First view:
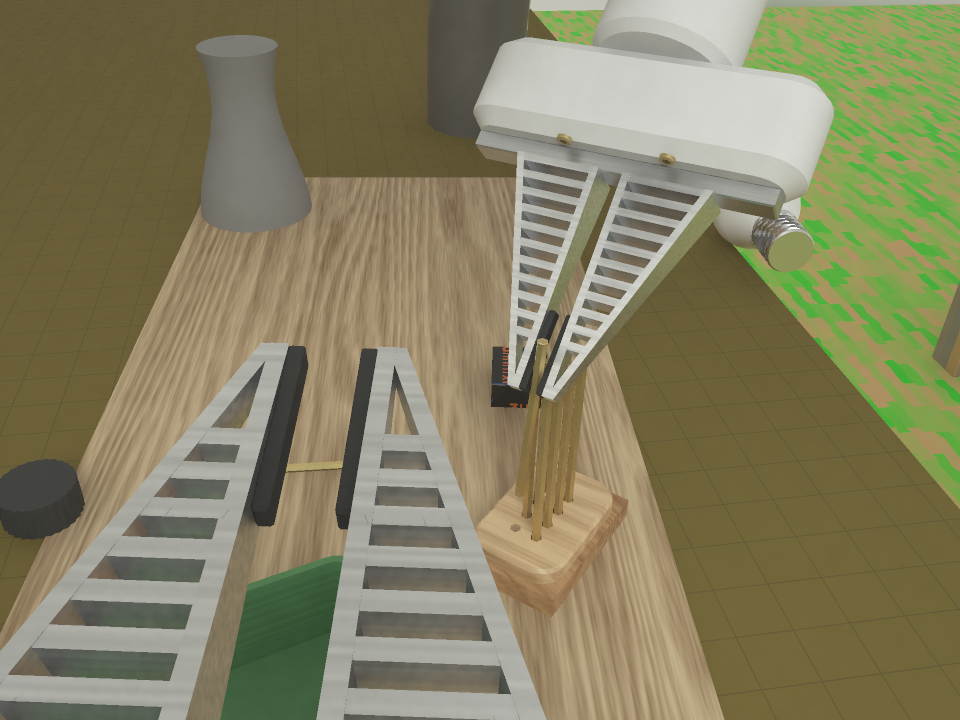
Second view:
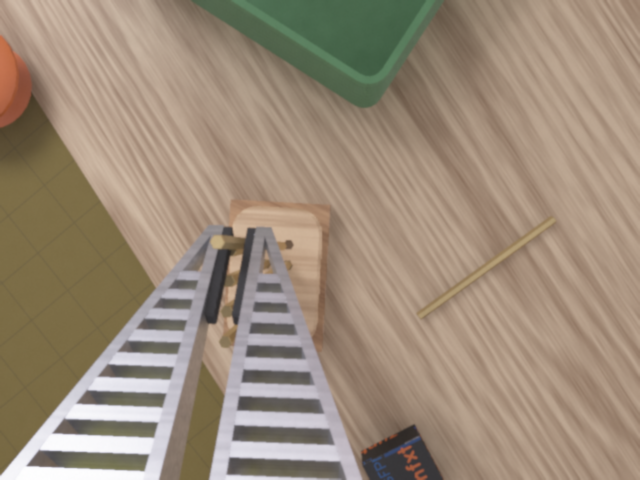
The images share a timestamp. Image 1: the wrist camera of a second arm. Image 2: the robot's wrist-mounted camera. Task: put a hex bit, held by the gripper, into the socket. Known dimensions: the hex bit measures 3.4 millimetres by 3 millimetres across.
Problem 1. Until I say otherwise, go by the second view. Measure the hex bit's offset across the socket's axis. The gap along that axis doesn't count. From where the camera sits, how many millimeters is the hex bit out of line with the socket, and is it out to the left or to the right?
0.6 mm, to the left

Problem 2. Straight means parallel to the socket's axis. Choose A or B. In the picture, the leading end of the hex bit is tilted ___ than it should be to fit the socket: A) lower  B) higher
A

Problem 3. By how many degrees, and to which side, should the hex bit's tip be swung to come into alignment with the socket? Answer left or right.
5 degrees, left

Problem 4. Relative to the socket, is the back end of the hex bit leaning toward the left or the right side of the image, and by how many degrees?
Toward the left side, 5 degrees

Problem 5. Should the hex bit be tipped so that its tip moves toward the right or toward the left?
Its tip should move toward the left.
